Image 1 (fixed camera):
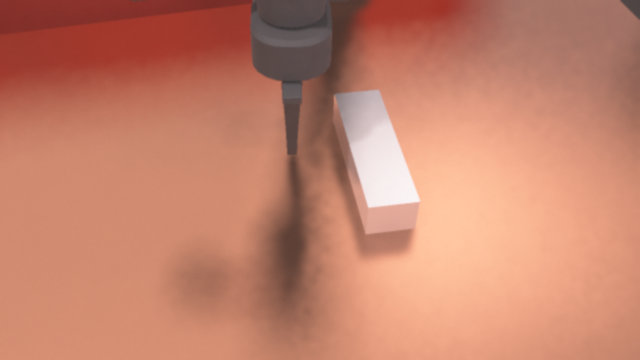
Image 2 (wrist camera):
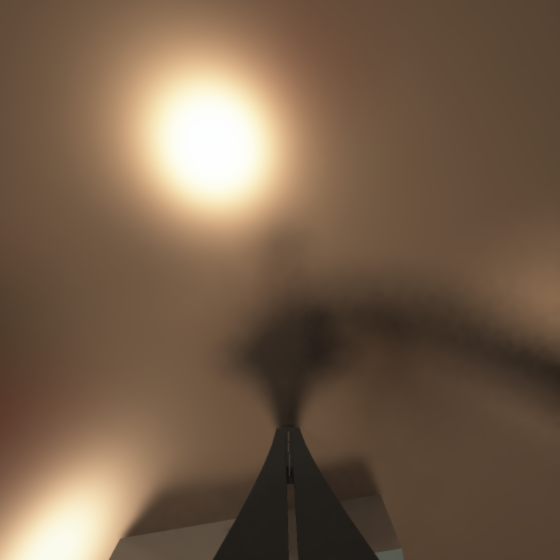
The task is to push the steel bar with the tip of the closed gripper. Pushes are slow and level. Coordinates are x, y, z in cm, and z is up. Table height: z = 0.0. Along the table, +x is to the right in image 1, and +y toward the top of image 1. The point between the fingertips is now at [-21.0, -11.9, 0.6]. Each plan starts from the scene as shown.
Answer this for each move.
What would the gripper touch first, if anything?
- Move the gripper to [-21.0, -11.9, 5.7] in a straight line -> Nothing
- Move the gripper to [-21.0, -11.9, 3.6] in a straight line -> Nothing
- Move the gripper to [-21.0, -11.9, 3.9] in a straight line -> Nothing
